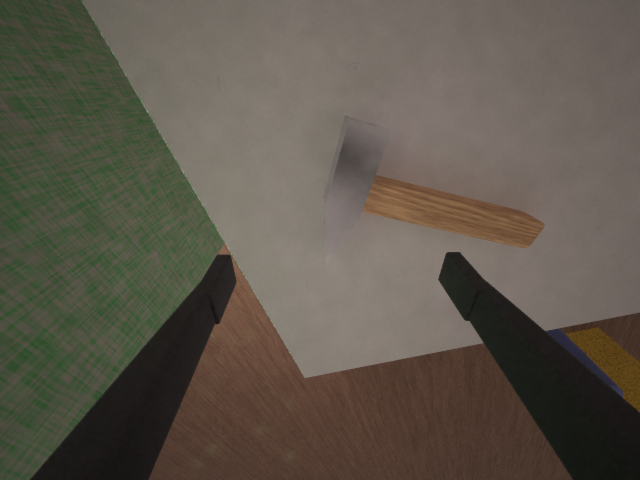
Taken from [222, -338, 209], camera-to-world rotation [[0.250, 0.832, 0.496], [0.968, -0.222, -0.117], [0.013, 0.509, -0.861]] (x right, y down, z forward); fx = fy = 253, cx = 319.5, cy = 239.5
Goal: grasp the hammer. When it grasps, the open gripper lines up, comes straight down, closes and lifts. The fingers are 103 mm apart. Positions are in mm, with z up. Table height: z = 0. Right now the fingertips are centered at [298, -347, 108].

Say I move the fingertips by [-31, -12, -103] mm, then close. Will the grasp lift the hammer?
No

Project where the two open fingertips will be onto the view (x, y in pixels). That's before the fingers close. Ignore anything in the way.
[239, 162] and [369, 160]
